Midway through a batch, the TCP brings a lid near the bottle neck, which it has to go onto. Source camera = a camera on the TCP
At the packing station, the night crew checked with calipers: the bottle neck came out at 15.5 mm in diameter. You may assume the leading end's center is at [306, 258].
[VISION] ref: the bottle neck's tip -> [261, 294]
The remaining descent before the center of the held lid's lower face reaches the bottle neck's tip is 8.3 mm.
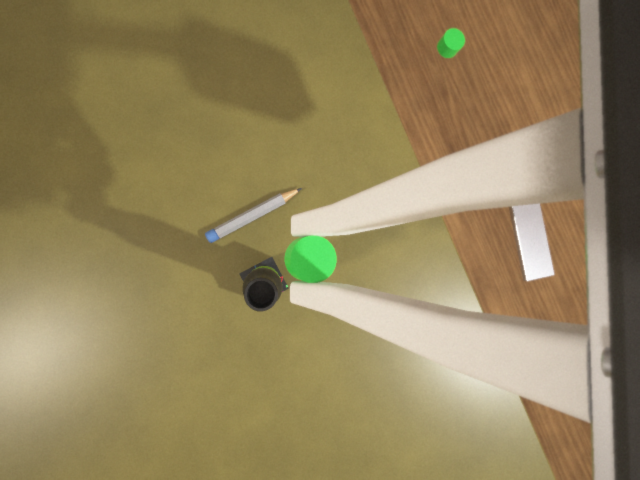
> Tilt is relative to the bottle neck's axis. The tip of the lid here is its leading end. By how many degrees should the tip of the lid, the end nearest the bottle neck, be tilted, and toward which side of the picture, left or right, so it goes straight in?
8° to the right
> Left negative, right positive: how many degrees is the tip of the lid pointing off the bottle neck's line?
-8°
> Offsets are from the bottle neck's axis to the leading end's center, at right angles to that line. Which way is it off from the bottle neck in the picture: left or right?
Right
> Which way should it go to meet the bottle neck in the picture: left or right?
Left
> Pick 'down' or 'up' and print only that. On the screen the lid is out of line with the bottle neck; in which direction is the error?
up
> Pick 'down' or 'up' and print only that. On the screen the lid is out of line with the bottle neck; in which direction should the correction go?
down
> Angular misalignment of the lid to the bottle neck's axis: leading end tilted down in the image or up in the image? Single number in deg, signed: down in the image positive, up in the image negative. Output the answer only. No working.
-1
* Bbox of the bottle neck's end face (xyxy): [243, 277, 277, 311]
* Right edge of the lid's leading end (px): [326, 258]
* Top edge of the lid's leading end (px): [306, 236]
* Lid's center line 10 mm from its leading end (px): [311, 259]
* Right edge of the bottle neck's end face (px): [277, 294]
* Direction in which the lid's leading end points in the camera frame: [-0.28, 0.03, 0.96]
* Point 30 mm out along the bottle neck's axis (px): [259, 302]
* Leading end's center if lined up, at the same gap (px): [260, 296]
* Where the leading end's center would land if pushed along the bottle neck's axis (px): [304, 258]
